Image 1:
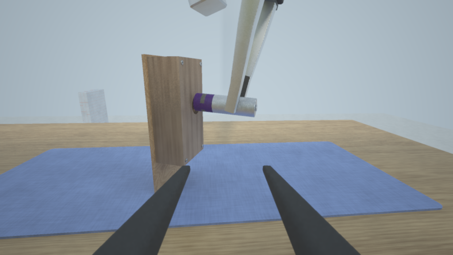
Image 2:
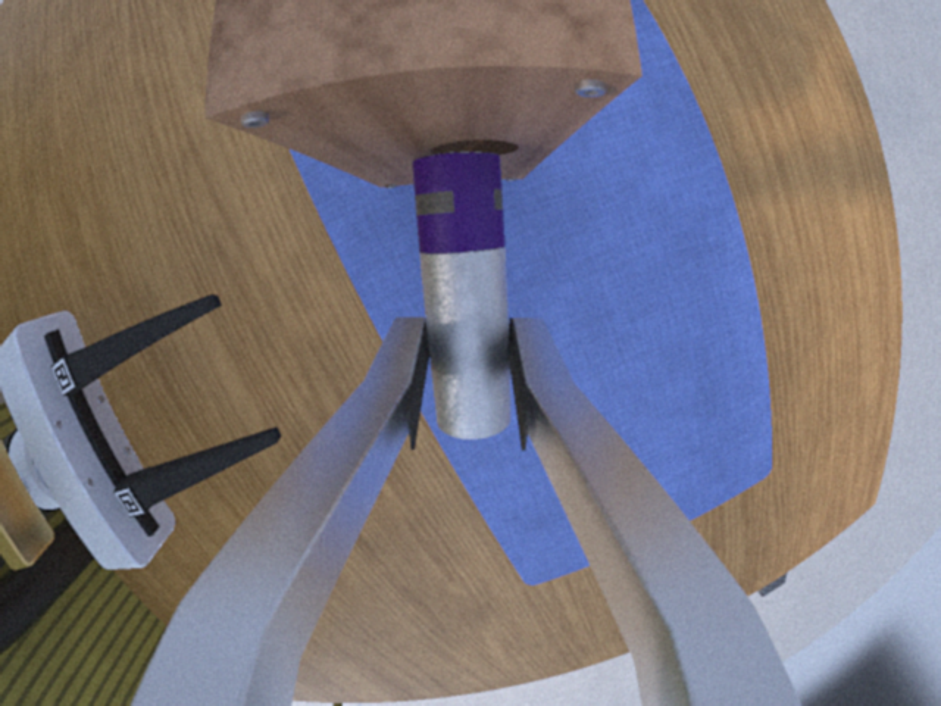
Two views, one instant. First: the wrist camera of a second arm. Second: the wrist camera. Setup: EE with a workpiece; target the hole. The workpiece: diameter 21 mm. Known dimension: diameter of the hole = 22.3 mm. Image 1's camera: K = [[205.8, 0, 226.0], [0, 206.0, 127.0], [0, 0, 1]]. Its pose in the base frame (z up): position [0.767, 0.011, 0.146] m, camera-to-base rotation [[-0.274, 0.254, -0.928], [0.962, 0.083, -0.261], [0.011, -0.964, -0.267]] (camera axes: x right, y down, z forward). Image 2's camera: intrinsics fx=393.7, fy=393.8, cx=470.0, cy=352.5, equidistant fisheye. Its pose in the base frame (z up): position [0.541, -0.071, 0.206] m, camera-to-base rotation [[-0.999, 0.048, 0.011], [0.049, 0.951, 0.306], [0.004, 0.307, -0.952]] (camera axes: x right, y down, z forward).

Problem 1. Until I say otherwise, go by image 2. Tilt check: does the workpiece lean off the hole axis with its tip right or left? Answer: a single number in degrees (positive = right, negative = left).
-0.9

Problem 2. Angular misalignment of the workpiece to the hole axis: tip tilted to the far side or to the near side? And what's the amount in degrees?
2.7° to the near side

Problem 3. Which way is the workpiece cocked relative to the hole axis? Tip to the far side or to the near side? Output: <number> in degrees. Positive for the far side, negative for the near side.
-2.7
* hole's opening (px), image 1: (196, 104)
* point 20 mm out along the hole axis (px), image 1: (211, 105)
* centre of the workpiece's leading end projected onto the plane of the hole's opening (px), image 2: (455, 146)

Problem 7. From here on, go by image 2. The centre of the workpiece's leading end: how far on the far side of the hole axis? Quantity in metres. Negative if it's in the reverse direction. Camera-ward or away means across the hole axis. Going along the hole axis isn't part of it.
-0.0046

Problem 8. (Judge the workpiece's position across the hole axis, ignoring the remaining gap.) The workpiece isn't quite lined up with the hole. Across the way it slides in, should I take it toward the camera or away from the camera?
away
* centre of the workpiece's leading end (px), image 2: (456, 157)
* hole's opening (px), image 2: (474, 149)
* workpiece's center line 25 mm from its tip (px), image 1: (216, 103)
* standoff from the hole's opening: 0.0028 m
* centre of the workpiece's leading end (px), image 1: (196, 101)
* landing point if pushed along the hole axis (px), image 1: (194, 101)
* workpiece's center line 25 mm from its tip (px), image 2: (463, 258)

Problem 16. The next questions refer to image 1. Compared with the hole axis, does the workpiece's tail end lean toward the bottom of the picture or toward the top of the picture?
down

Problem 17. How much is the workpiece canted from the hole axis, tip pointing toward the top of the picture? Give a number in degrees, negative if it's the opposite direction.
+2.5

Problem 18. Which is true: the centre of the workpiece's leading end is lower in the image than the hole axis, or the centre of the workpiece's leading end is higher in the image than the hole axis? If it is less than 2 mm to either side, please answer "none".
higher

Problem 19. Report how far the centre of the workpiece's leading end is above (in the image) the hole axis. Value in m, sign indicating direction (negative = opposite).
+0.0038
